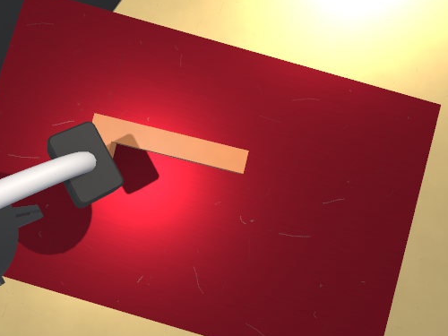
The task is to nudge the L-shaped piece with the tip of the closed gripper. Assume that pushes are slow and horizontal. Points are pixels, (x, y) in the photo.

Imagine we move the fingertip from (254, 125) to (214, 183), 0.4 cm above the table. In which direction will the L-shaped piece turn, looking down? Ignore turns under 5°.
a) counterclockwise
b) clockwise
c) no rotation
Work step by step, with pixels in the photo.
In the photo, it goes mostly down.
The center of mass is at (150, 150).
The push's line passes right of the center of mass.
Pushing down, right of the center of mass, turns it clockwise.
Answer: b
